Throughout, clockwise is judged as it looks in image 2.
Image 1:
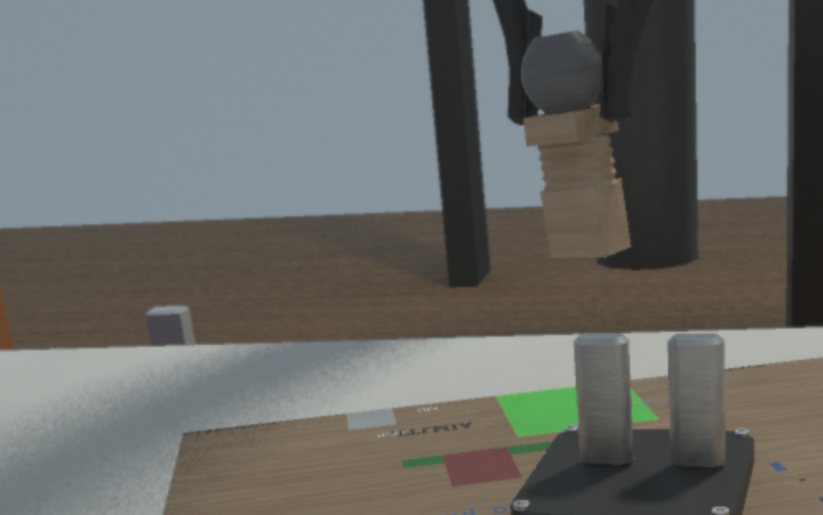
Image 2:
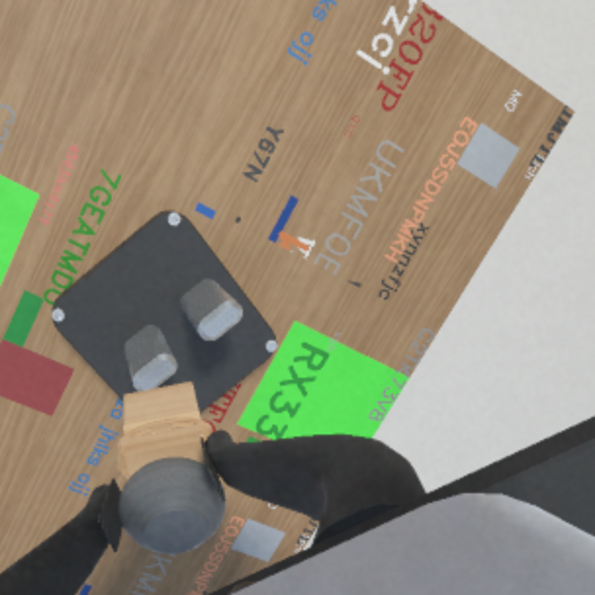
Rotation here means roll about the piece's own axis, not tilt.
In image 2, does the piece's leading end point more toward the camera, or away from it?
away

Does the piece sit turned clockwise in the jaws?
yes

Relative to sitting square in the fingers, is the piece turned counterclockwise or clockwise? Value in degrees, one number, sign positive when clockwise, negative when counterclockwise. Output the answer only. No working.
+14
